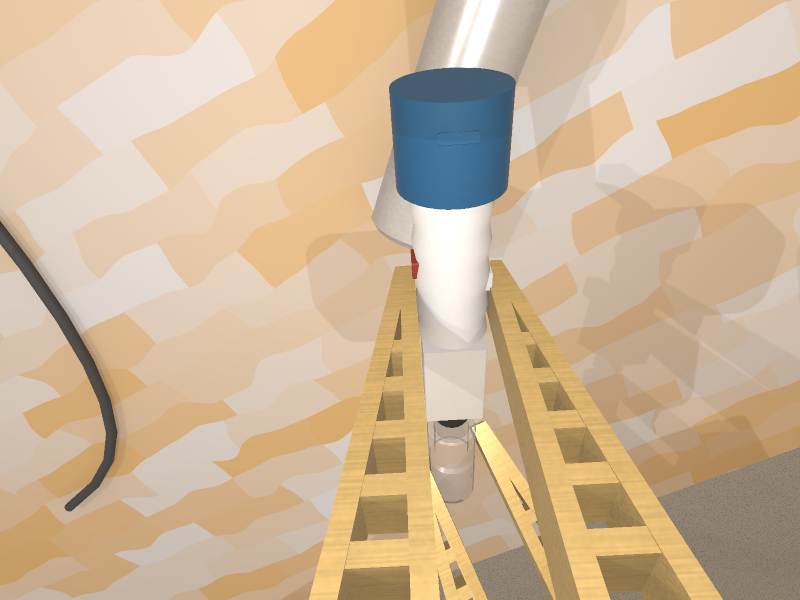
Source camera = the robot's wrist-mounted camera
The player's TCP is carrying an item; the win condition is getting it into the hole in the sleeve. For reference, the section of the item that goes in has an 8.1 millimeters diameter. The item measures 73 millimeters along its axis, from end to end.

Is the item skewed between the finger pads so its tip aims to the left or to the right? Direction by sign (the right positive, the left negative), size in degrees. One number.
0

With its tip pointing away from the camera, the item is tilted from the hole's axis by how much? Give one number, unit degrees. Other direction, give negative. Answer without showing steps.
+4

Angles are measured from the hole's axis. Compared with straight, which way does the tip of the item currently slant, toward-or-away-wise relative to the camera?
Away from the camera
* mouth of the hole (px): (451, 425)
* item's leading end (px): (451, 414)
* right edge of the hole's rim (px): (468, 425)
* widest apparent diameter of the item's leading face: 33 px
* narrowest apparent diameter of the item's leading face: 26 px
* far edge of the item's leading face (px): (451, 401)
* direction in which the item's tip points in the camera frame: [0.06, 0.79, 0.61]
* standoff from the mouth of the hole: 3.6 mm
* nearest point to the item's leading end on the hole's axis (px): (451, 414)
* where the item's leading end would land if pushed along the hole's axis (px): (451, 425)
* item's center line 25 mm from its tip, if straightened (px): (451, 328)
